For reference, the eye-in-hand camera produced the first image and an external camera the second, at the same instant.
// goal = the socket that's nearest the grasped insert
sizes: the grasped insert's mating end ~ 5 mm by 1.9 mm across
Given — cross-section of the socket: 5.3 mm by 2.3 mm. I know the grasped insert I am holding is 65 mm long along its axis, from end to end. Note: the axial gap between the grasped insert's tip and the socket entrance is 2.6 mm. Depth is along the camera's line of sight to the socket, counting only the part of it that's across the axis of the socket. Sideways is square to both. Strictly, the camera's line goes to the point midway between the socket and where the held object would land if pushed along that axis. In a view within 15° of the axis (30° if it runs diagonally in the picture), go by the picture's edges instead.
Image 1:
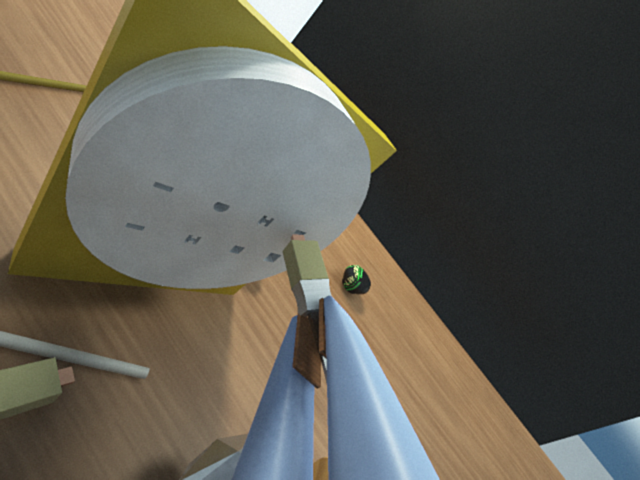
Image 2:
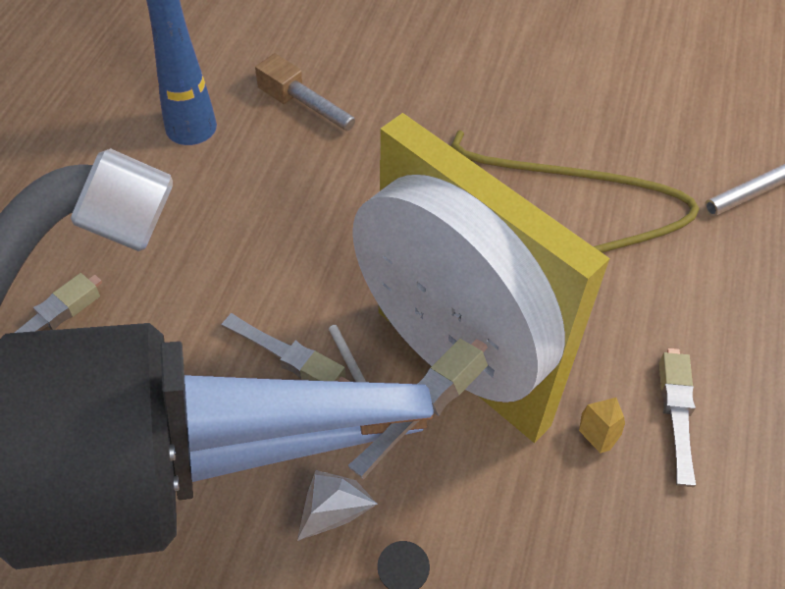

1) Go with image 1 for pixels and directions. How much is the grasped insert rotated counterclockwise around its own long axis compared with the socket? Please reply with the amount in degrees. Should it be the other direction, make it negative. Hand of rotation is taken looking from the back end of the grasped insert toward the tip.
19
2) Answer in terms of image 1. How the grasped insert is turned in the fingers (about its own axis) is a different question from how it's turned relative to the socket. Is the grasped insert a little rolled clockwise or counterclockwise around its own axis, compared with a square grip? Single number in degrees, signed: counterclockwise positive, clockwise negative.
31
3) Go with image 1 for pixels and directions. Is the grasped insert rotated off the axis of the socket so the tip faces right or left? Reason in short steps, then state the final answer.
Tip at x=297, y=236
30 mm back along its center line: x=316, y=309
If it were straight, that would be at x=323, y=304
The difference has a component of 8.1 px left
At about 2.93 px/mm, that's 8.1 / 2.93 = 2.8 mm
Its back end leans asin(2.8 / 30) = 5° that way, so its tip points right
Answer: right
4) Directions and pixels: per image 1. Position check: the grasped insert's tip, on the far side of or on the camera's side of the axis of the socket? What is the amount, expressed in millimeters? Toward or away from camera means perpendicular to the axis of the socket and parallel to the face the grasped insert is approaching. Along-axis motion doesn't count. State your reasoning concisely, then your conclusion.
Image 1: tip at x=297, y=236, socket at x=300, y=232
Image 2: tip at x=482, y=343, socket at x=492, y=344
Let g be the gap along the axis, d the offset away from image 1's camera, and s the offset to the right in image 1
s ≈ -1.5 mm
In image 1 it looks 0.7 mm out along the axis: 0.83 g + 0.56 d = 0.7
In image 2 it looks -2.8 mm across the axis (down is positive): 0.96 d + 0.27 s = -2.8
Solving: g = 2.5 mm, d = -2.5 mm
Answer: 2.5 mm to the camera's side
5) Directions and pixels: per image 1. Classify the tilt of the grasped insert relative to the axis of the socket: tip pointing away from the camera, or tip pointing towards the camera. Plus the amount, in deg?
5 degrees towards
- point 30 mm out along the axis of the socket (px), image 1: x=326, y=299
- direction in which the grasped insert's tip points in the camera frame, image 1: [-0.26, -0.85, 0.45]
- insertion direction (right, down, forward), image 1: [-0.34, -0.78, 0.52]
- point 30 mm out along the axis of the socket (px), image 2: x=436, y=395
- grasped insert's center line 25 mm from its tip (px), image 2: x=435, y=390
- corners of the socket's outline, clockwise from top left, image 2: x=487, y=338, x=498, y=346, x=498, y=350, x=487, y=341
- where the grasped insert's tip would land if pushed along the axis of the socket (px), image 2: x=486, y=339
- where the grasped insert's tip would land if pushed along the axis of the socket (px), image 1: x=295, y=230
